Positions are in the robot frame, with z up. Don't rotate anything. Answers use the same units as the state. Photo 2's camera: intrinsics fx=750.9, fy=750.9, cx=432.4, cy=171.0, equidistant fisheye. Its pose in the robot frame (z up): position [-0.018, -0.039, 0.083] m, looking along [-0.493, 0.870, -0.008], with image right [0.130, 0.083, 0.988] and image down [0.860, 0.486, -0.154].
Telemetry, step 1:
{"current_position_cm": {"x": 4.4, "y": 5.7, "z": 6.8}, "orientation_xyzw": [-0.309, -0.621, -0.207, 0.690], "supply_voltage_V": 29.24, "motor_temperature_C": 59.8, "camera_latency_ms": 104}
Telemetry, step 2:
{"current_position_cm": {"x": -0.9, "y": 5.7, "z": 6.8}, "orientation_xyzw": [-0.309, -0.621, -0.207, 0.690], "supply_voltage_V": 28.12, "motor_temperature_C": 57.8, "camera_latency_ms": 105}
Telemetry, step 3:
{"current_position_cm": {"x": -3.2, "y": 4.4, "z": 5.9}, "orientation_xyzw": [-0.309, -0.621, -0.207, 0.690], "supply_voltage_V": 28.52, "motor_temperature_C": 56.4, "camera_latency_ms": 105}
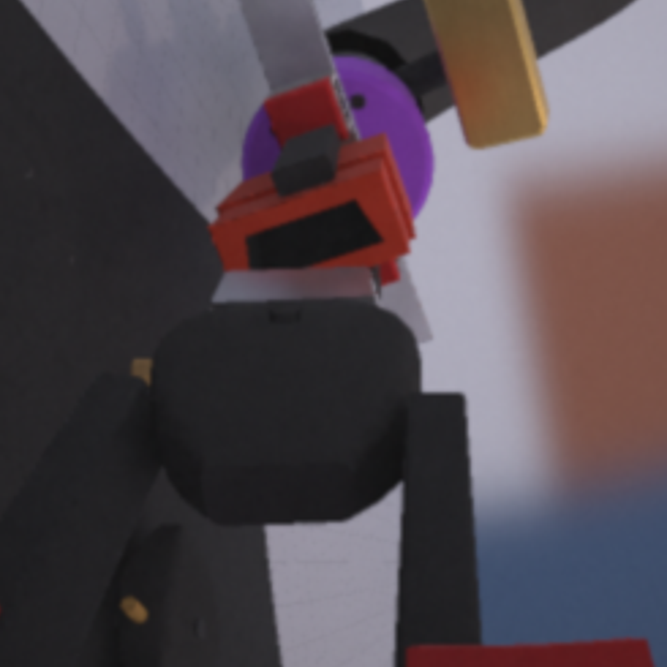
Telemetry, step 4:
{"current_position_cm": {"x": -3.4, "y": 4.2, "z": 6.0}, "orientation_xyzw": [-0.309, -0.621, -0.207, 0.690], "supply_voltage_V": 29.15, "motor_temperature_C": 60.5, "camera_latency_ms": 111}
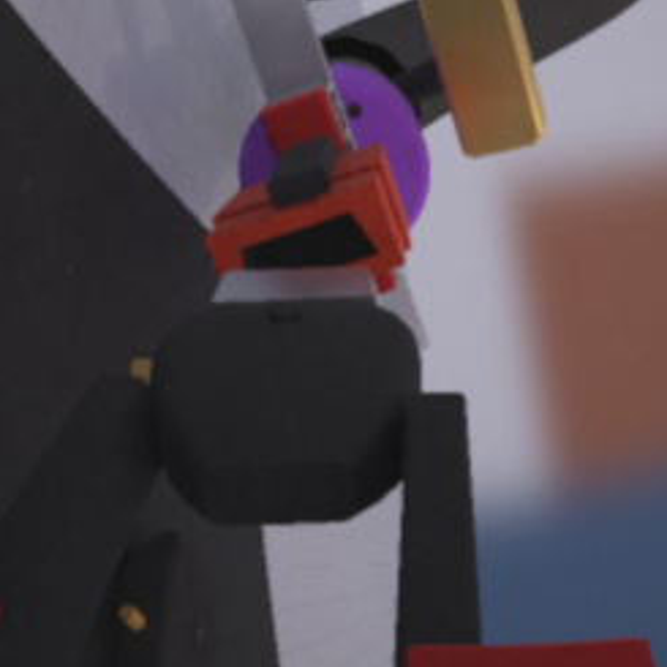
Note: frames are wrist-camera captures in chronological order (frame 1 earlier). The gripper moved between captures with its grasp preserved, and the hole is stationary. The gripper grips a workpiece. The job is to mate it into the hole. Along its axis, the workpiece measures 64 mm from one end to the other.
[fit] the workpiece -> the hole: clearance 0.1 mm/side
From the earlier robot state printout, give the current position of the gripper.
{"x": -3.4, "y": 4.2, "z": 6.0}
